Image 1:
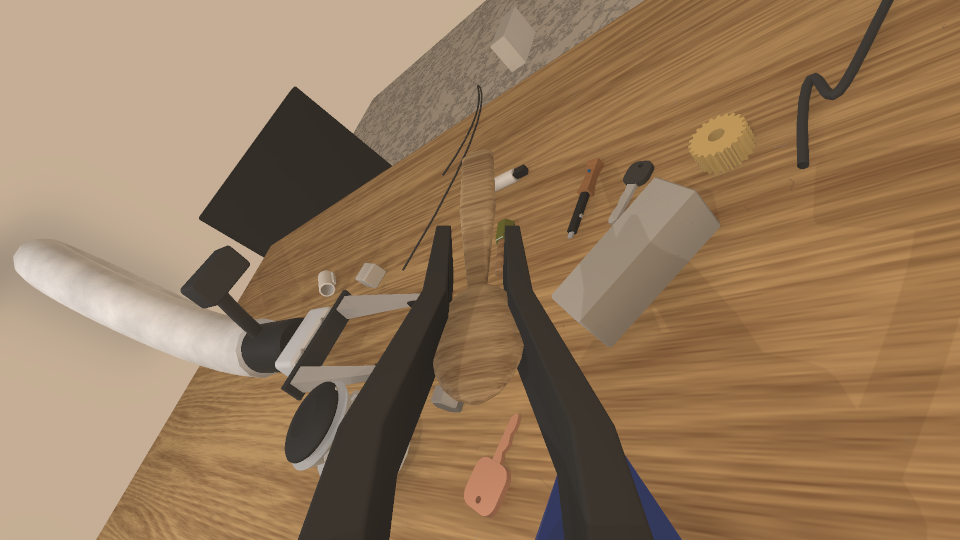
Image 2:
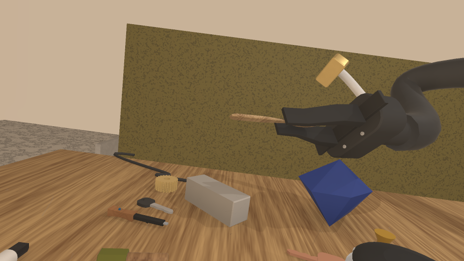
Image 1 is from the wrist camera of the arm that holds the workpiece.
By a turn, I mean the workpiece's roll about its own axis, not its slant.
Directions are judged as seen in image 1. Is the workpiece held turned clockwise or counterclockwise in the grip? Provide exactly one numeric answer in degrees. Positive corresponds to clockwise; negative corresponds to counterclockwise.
-18
